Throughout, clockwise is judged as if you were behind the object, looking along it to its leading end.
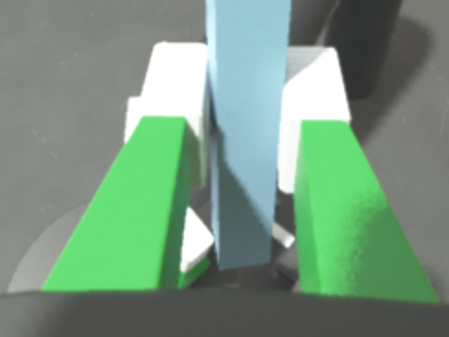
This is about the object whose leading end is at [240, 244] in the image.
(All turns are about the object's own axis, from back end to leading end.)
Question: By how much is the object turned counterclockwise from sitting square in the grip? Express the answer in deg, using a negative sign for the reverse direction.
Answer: 11
